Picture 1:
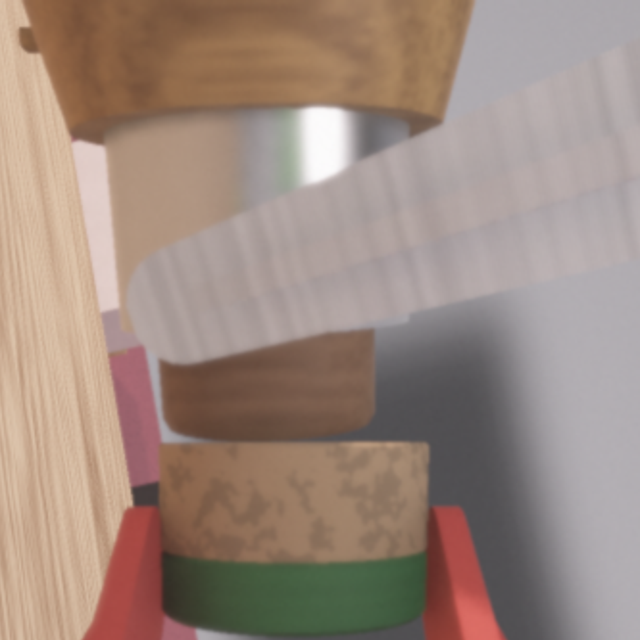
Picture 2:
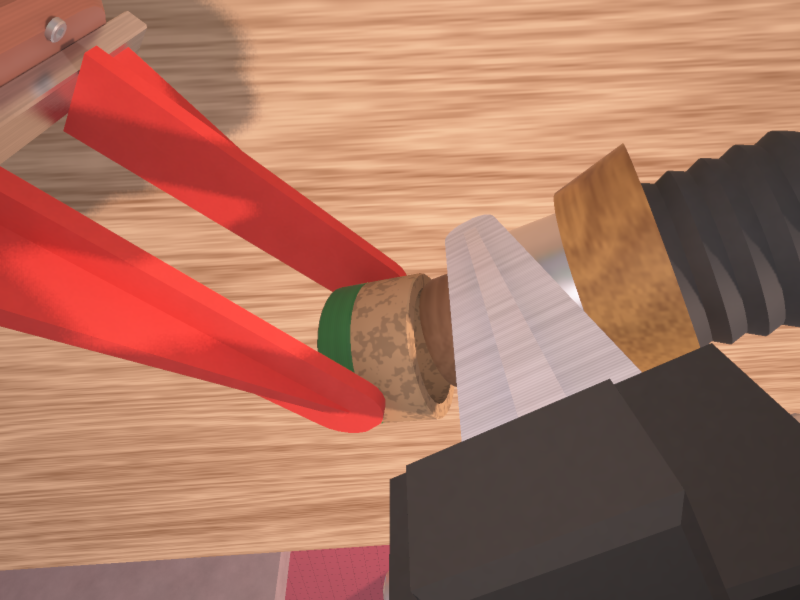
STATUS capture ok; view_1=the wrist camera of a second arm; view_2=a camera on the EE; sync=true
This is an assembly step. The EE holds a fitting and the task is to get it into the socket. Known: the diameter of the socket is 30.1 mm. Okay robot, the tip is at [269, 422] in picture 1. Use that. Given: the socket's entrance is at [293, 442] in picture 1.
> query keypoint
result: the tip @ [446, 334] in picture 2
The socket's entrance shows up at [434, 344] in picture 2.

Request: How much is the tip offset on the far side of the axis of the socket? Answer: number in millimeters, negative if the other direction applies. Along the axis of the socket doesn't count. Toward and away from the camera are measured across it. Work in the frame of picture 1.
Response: 0.5

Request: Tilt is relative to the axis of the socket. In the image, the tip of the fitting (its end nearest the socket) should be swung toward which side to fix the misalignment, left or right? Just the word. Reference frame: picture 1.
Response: left

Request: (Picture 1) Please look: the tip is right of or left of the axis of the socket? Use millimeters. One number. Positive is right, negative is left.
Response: -3.4

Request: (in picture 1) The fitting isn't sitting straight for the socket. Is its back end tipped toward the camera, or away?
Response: Toward

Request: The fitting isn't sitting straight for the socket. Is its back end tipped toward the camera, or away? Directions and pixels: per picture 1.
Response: Toward

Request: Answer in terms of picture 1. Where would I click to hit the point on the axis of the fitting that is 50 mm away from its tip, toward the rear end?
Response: [252, 21]

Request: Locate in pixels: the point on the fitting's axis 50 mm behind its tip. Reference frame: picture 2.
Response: [649, 271]

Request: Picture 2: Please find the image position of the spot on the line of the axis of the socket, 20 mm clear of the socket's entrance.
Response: [512, 334]

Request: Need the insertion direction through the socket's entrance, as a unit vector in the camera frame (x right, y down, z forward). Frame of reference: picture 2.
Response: [-0.93, 0.15, 0.35]

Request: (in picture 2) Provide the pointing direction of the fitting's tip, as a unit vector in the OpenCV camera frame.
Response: [-0.85, 0.30, 0.44]

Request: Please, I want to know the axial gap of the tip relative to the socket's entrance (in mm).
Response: 2.9 mm

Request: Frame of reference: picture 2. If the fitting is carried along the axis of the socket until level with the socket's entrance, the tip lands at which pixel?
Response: [436, 335]

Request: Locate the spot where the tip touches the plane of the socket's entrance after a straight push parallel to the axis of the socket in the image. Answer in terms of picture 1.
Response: [269, 442]

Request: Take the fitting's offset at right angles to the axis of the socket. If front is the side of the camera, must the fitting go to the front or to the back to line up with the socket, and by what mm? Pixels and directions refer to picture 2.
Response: To the front, 2.6 mm.

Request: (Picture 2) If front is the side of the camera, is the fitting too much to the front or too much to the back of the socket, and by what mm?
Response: Too much to the back, 2.6 mm.
